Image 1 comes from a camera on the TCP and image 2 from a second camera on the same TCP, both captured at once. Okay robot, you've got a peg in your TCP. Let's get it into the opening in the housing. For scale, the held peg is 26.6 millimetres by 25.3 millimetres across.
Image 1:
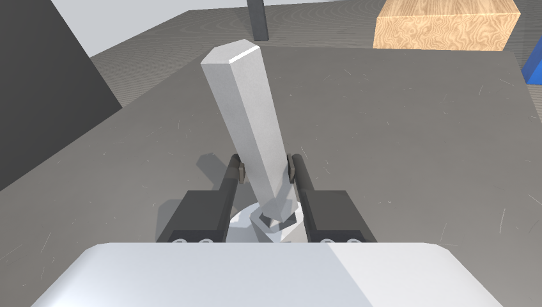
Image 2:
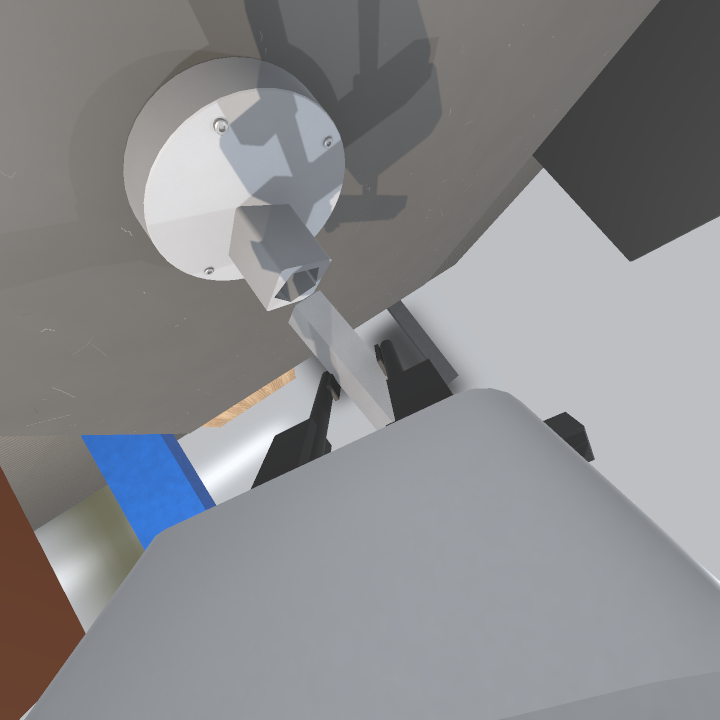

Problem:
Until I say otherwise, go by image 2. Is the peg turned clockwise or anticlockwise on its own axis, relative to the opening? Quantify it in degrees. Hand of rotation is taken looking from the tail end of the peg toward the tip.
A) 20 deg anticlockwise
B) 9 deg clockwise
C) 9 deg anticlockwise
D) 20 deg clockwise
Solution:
A
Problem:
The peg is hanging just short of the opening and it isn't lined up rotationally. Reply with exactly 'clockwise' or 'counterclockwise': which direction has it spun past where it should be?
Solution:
counterclockwise
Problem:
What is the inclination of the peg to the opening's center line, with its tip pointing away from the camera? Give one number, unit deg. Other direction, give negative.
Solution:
-1
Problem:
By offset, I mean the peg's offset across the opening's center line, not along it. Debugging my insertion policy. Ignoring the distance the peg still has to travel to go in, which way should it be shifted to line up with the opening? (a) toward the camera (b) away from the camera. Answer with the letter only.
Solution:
b
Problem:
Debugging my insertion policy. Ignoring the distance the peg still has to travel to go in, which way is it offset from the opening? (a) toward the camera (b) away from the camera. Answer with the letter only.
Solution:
a
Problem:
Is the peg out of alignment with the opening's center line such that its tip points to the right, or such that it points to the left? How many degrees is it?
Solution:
left, 4 deg
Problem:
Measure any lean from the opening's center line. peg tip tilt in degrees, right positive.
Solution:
-4
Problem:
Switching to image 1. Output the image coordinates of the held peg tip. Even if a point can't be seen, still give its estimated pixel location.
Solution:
[280, 207]
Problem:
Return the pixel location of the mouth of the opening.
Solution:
[278, 214]
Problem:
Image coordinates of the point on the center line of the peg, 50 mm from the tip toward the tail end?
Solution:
[265, 161]
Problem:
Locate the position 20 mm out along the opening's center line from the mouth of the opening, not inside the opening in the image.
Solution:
[275, 200]
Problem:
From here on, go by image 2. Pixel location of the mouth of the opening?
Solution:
[298, 285]
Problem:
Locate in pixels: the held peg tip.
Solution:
[305, 306]
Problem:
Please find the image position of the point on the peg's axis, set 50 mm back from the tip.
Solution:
[361, 372]
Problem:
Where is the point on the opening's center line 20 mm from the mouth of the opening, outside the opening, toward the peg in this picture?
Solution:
[317, 312]
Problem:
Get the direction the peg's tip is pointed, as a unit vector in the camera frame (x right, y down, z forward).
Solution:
[-0.64, -0.76, 0.10]
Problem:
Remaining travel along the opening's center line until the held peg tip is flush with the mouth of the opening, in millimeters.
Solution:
13.5 mm
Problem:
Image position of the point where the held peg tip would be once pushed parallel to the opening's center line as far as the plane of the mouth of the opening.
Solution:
[292, 287]
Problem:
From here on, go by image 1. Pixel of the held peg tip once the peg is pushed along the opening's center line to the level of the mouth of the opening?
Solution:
[282, 217]
